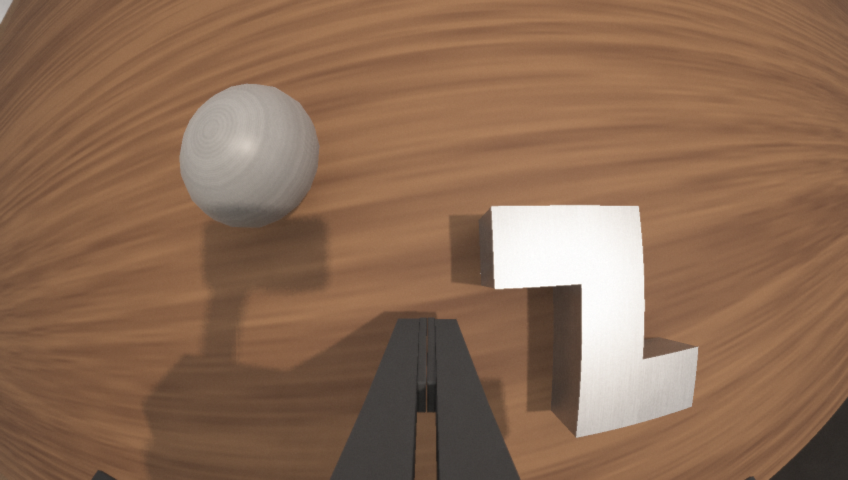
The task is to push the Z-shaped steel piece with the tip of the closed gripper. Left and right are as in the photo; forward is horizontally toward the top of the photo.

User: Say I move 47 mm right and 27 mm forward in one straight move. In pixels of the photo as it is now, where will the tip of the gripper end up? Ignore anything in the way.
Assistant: [569, 243]

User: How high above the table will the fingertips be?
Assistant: 10 mm

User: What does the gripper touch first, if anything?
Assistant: The Z-shaped steel piece
